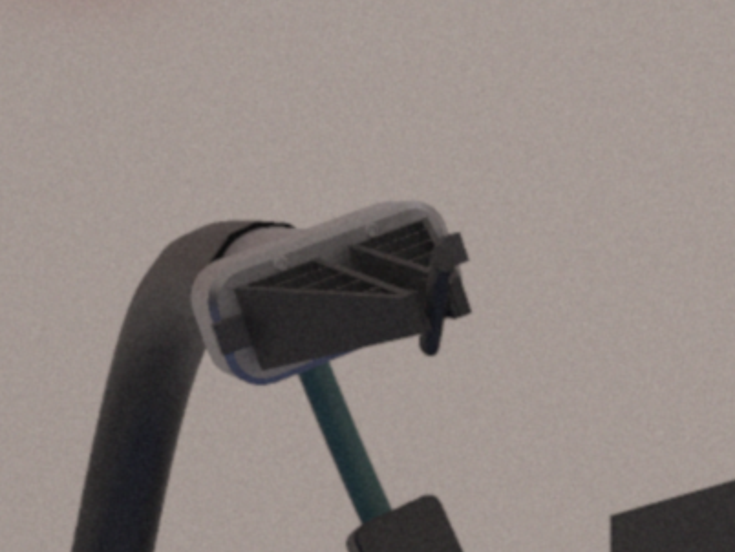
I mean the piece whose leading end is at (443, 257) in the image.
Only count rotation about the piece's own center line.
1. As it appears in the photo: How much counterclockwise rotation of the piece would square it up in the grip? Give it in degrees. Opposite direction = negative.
20.9
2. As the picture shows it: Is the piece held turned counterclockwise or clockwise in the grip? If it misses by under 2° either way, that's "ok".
clockwise
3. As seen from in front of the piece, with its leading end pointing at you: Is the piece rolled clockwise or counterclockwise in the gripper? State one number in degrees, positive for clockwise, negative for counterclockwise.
20.9
